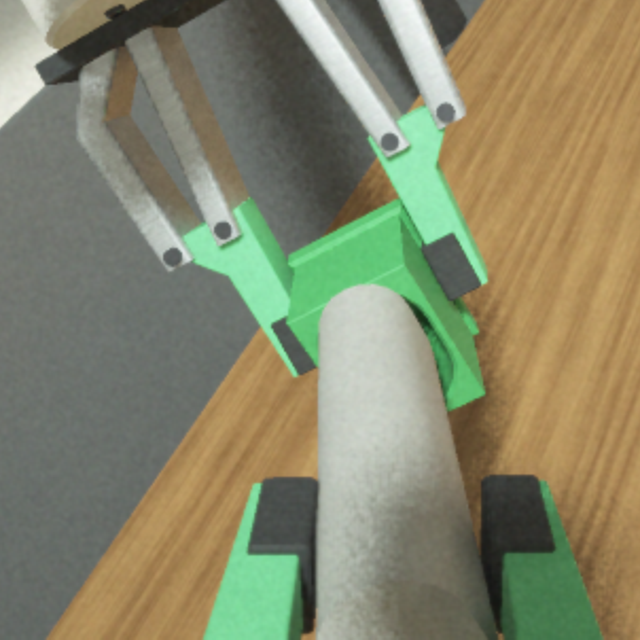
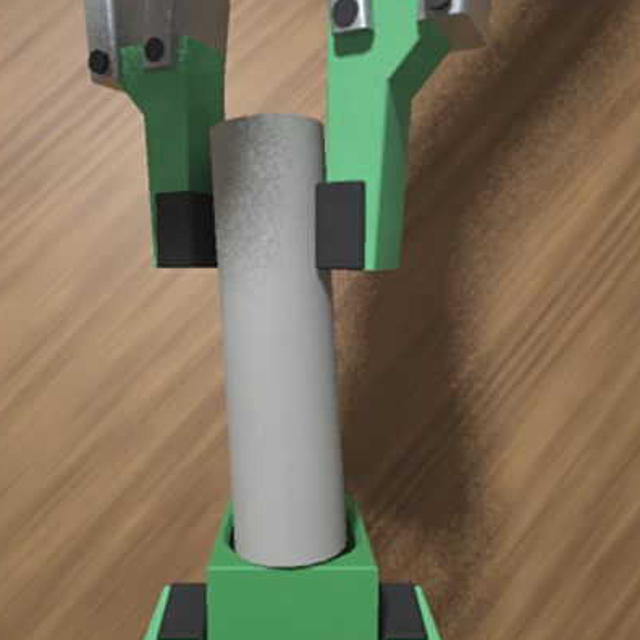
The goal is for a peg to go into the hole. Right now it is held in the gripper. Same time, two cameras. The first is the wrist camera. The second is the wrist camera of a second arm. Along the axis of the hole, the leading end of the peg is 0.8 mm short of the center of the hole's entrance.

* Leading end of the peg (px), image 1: [376, 343]
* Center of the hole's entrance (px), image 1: [388, 360]
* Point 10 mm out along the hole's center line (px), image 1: [389, 387]
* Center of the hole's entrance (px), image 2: [292, 525]
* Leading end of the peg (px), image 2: [291, 532]
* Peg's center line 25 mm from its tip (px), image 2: [284, 409]
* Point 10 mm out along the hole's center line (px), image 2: [292, 478]
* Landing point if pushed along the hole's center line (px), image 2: [291, 536]
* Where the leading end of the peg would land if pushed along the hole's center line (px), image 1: [376, 341]

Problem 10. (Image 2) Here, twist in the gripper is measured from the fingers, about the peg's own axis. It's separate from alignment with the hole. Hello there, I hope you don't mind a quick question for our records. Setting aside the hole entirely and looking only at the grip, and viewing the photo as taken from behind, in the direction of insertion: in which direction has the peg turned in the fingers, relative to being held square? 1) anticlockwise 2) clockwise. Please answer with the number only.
1

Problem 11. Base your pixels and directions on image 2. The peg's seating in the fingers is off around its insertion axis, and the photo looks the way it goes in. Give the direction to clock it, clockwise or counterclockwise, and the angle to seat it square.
clockwise, 26°

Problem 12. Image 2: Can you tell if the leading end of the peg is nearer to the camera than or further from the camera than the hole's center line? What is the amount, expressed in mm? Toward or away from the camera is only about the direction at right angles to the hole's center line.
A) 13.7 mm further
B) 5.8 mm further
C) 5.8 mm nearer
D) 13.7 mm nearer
C

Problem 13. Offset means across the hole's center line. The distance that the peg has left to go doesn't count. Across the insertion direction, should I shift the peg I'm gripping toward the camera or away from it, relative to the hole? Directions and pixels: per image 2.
I should shift it away from the camera.

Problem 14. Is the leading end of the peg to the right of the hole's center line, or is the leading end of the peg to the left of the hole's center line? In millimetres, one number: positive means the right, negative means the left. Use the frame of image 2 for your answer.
-0.2

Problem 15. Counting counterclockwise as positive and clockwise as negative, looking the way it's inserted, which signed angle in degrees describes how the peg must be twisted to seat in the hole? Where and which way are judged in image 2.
2°

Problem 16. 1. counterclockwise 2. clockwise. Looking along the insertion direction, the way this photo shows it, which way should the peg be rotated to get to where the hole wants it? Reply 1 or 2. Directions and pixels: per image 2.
1

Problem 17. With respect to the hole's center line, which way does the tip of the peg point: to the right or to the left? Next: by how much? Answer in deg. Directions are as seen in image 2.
Right, 3°

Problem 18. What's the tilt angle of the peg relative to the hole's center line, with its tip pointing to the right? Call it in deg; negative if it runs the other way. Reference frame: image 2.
3

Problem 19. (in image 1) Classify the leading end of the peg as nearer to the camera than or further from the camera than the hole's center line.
Nearer

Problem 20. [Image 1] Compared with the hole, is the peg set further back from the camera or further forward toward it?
Further forward
